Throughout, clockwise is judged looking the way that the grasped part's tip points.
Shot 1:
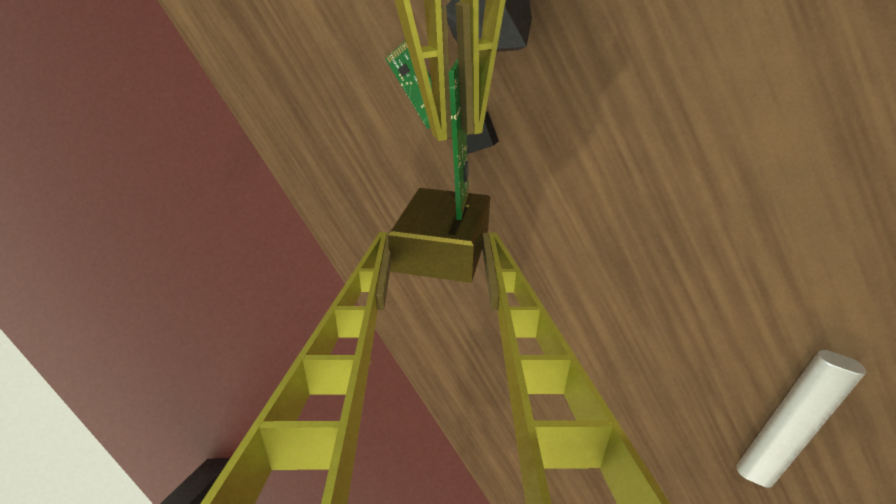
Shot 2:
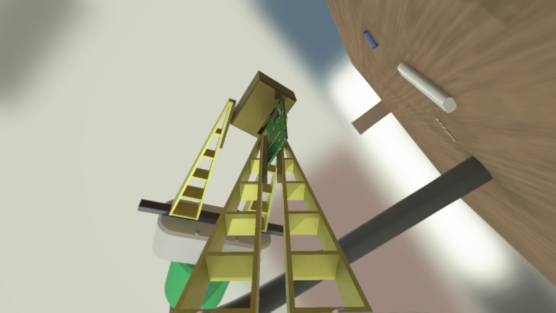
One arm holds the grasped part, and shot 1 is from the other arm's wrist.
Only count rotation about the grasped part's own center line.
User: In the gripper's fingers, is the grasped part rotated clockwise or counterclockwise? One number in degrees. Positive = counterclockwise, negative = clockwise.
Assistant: -30.1
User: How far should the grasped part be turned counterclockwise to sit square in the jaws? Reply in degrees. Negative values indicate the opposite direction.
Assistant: 30.1
